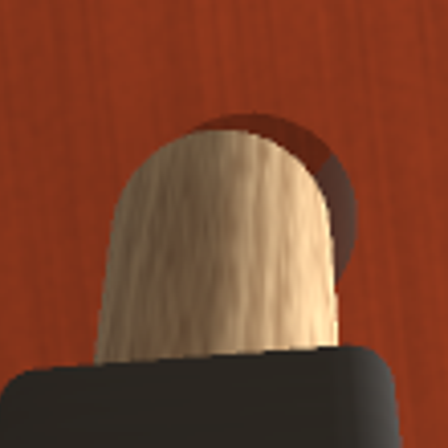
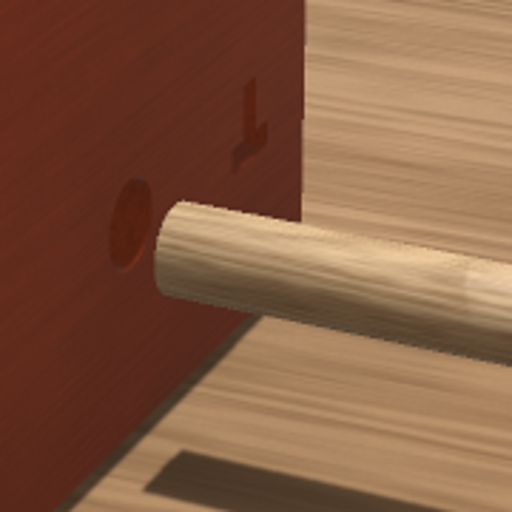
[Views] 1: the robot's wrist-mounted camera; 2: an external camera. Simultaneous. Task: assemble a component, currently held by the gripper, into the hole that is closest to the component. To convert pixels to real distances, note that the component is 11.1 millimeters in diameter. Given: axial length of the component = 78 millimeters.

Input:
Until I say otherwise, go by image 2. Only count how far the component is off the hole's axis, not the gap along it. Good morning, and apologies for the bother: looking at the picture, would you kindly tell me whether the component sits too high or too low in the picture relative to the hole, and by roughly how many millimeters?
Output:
Too low, by 1.7 mm

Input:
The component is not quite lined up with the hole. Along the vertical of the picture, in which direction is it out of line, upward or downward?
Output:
Downward
